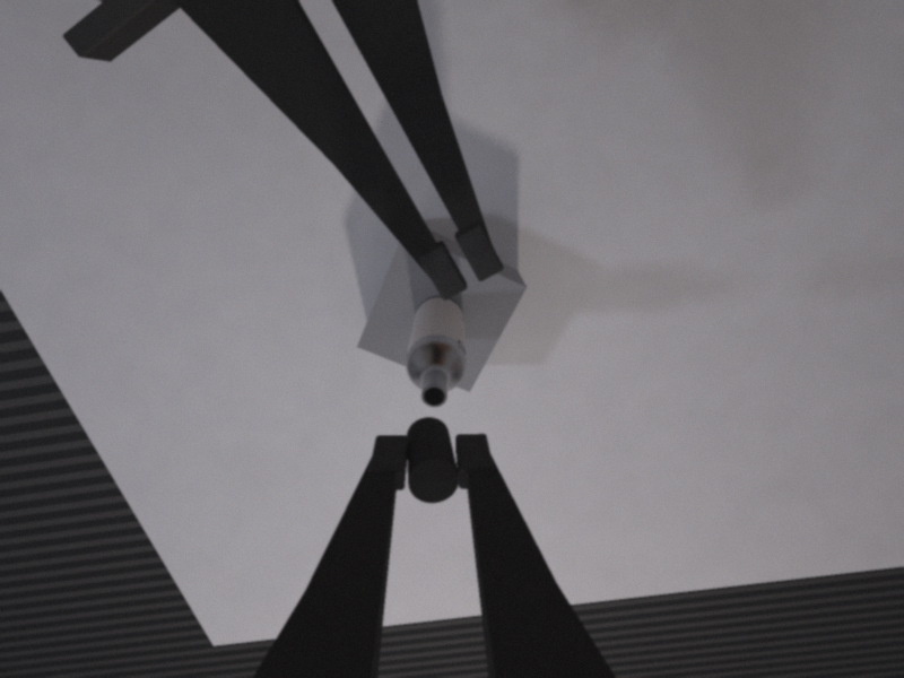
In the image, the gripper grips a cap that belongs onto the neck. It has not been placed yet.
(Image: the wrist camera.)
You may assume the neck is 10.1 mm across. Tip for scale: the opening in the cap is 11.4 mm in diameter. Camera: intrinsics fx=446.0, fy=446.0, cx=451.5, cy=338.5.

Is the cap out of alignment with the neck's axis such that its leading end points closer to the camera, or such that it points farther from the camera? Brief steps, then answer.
Leading end at [427, 435]
20 mm back along its center line: [432, 470]
If it were straight, that would be at [424, 477]
The difference has a component of 6.3 px closer to the camera
At about 2.75 px/mm, that's 6.3 / 2.75 = 2.3 mm
Its tail end leans asin(2.3 / 20) = 7° that way, so its leading end points farther from the camera
Answer: farther
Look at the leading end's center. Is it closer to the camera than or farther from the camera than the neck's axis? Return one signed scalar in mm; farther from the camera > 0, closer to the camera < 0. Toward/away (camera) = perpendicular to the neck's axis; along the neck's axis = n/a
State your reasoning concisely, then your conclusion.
Leading end at [427, 435], neck at [434, 396]
Gap along the axis ≈ 25.2 mm
Pushed straight on, it lands at [431, 396]
Its miss has a component of 0.3 px farther from the camera
Scale that way ≈ 2.26 px/mm
Offset = 0.3 / 2.26 = 0.1 mm
Answer: 0.1
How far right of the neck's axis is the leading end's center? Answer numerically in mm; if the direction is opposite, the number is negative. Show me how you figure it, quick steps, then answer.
Leading end at [427, 435], neck at [434, 396]
Gap along the axis ≈ 25.2 mm
Pushed straight on, it lands at [431, 396]
Its miss has a component of 3.2 px left
Scale that way ≈ 2.62 px/mm
Offset = 3.2 / 2.62 = 1.2 mm
Answer: -1.2
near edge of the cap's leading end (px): [428, 416]
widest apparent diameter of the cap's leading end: 43 px
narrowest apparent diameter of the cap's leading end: 38 px
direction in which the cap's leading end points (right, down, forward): [-0.12, -0.30, 0.95]
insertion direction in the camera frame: [0.00, -0.40, 0.92]
